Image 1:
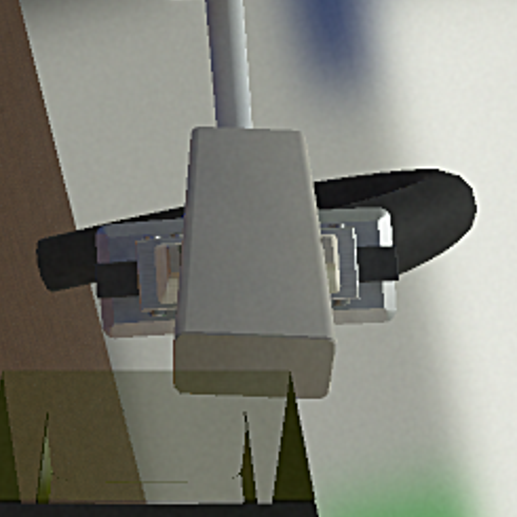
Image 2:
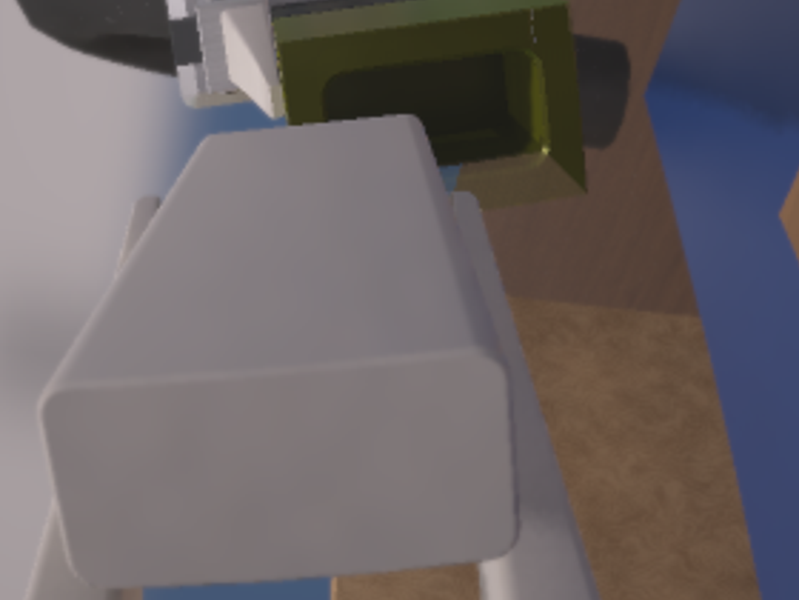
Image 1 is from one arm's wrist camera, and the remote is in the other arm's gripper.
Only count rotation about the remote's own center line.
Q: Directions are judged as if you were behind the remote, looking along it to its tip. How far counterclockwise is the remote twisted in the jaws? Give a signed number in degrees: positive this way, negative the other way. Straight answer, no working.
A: 5.5

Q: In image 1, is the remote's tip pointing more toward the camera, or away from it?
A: Toward
